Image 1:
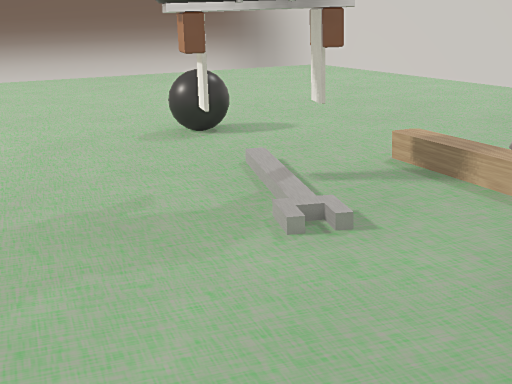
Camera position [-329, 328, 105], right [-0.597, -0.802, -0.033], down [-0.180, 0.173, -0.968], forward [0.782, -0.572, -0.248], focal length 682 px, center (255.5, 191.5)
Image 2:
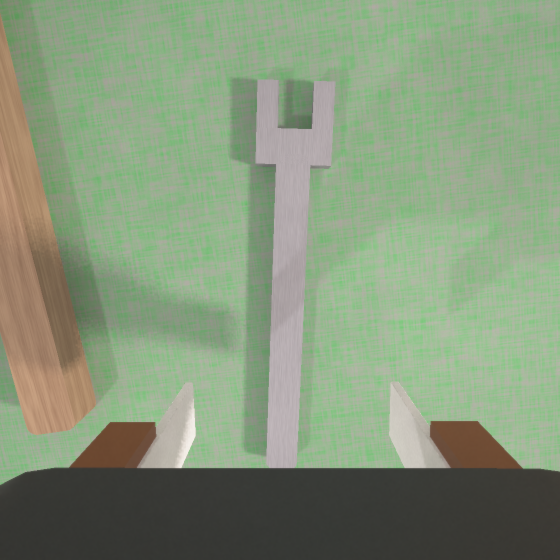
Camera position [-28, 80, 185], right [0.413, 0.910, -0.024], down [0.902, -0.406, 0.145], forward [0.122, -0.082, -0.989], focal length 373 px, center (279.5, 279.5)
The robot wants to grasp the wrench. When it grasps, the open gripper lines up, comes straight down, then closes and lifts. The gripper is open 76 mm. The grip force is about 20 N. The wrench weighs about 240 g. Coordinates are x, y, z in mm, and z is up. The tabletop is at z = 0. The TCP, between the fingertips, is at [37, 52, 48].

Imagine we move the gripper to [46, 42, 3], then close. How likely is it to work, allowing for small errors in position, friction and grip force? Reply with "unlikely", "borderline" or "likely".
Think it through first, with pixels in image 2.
Open fingertips: [207, 389] and [355, 388]
Their height above the table: 3 mm
Way in: clear.
The fingers overlap it by 6 mm from their tips.
Width at the pads: 16 mm
Once gripped, the pads press on it head-on.
Weight: about 240 g
Center of mass: [288, 270], 61 mm horizontally from the middle of where it's gripped
The pads can hold that.
Answer: likely

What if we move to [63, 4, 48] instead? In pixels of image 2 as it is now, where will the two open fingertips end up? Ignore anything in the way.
[119, 508] and [304, 508]

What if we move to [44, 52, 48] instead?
[203, 424] and [396, 424]
